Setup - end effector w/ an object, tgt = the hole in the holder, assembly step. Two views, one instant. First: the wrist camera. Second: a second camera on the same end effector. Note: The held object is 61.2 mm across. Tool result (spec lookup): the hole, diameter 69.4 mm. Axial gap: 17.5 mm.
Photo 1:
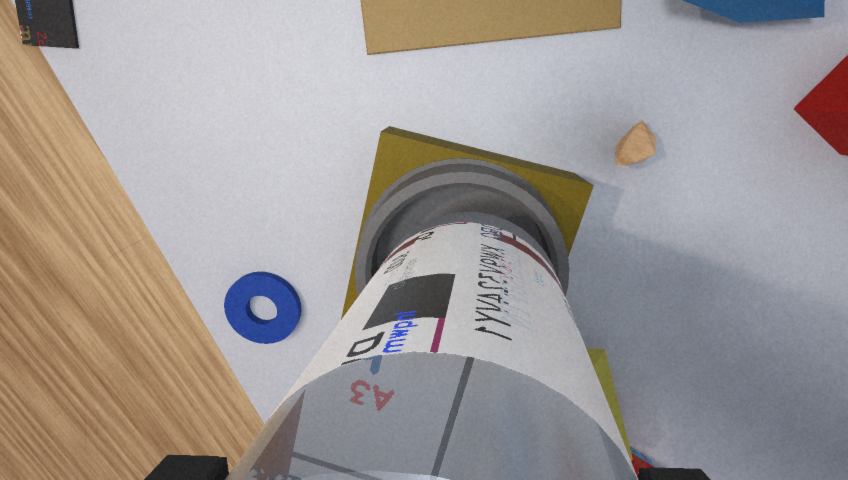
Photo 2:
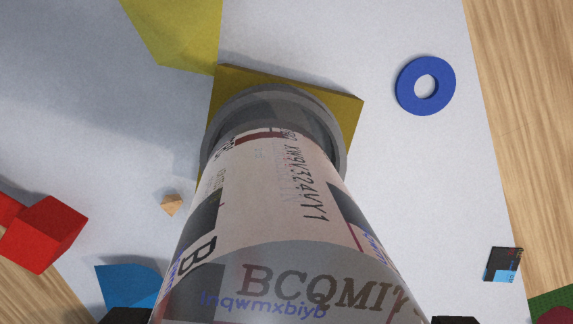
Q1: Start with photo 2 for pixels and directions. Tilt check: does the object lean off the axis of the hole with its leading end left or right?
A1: left
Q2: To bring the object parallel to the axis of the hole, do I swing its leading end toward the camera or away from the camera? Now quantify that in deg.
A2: away, 1.9 deg
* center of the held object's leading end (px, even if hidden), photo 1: (467, 297)
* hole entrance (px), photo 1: (460, 278)
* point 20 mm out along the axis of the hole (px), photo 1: (462, 300)
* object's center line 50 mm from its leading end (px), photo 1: (457, 372)
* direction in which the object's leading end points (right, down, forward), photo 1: [0.14, -0.25, 0.96]
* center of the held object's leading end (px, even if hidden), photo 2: (268, 177)
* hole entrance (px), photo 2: (273, 165)
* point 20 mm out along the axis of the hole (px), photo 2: (272, 179)
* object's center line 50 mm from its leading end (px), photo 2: (274, 234)
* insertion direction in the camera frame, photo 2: [0.00, -0.32, 0.95]
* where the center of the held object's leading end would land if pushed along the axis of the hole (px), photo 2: (269, 165)
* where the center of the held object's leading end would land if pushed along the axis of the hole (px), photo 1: (465, 278)
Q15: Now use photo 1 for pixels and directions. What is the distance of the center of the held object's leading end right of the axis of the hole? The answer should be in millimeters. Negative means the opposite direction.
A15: 1.9
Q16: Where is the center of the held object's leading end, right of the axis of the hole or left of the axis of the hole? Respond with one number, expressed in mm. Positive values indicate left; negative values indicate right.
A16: -1.9
